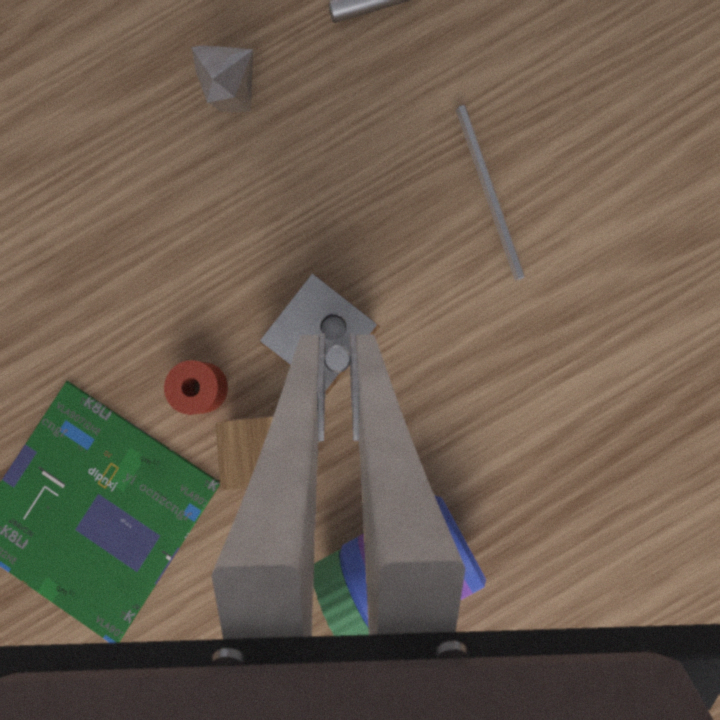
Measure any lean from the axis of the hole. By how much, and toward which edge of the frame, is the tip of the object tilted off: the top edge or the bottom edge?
2° toward the top edge
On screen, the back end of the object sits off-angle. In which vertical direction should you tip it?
Up
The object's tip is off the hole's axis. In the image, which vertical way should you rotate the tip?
Down
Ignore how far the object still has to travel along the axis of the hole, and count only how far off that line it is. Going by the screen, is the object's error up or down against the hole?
The error is down on the screen.
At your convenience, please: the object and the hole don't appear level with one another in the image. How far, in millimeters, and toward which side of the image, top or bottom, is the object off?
Toward the bottom, 11.6 mm
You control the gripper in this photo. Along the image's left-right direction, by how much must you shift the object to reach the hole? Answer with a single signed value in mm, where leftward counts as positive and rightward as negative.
+2.3 mm
